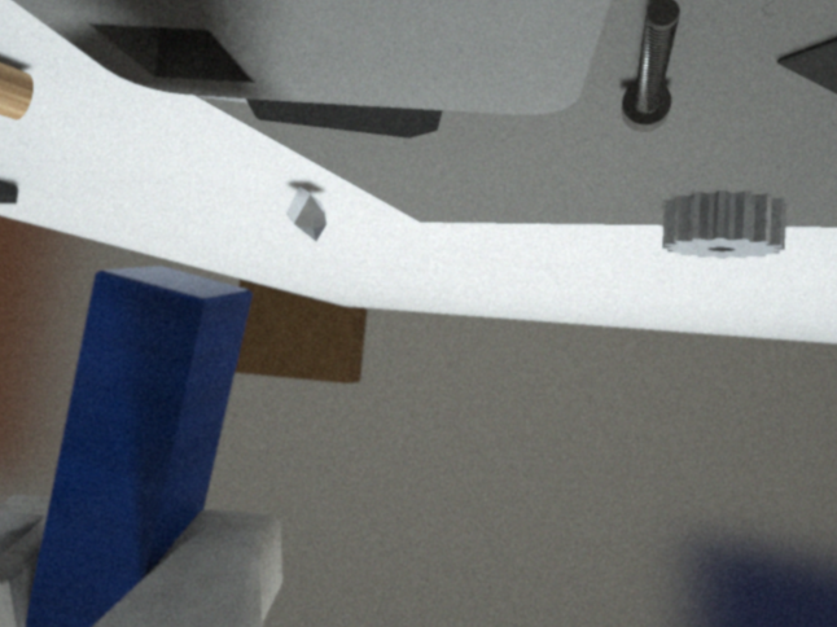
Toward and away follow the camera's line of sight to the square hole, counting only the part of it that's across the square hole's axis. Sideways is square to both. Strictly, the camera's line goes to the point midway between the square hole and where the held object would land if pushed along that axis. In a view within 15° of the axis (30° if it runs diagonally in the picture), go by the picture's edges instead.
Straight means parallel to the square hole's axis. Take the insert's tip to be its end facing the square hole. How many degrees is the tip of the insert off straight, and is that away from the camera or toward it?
14°, toward the camera
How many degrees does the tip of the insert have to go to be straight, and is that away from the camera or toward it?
14°, away from the camera
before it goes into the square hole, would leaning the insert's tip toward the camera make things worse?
yes
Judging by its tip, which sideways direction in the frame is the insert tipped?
Right
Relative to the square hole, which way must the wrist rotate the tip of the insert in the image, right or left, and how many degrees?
Left, 4 degrees
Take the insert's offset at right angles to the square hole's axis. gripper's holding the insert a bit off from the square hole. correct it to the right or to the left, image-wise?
to the left
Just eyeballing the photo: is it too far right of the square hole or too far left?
It's too far right.
